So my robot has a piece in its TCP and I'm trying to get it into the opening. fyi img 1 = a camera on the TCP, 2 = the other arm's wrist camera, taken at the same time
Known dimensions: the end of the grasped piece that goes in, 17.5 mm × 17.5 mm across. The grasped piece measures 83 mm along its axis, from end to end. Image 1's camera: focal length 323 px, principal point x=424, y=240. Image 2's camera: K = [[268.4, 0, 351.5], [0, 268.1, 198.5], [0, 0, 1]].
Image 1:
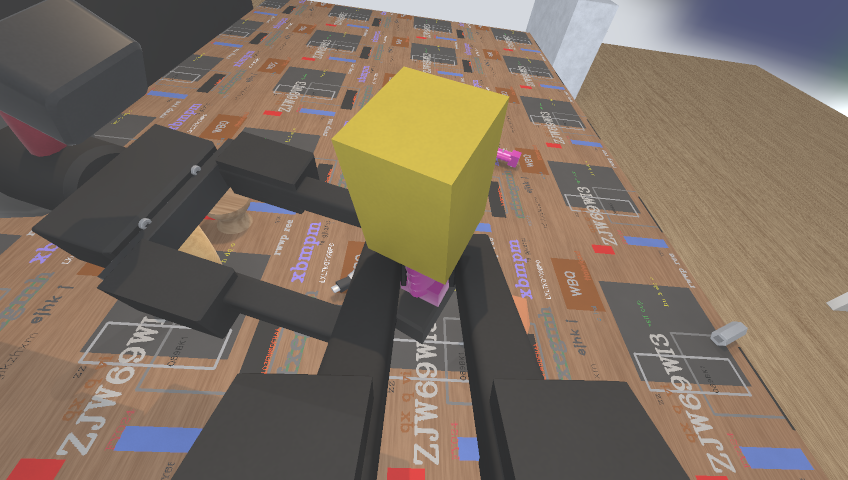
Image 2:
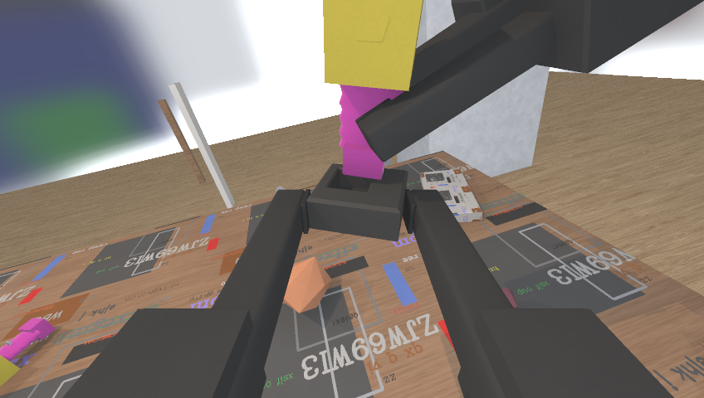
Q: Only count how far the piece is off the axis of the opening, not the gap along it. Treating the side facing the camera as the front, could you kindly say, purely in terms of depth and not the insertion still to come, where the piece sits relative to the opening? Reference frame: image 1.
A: In front of it
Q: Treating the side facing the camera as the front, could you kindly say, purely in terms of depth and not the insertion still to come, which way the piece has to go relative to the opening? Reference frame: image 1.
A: Toward the back
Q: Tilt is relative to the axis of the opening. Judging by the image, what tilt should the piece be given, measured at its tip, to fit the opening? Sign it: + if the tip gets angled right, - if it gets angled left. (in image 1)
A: -3°
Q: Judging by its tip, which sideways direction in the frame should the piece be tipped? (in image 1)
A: Left
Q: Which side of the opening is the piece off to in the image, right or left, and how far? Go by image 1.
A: Right, 2.8 mm
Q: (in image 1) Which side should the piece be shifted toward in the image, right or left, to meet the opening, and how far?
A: Left, 2.8 mm
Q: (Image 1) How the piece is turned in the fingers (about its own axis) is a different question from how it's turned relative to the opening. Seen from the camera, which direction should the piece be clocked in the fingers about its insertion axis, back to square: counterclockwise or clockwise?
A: counterclockwise
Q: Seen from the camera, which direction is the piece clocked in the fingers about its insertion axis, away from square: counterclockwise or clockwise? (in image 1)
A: clockwise
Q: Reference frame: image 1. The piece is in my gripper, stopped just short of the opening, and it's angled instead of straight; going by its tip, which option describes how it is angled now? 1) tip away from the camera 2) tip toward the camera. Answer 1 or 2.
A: 1
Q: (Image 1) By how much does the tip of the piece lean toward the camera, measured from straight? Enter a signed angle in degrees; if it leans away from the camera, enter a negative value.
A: -3°
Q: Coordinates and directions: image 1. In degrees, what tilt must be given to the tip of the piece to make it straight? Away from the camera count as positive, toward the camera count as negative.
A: -3°
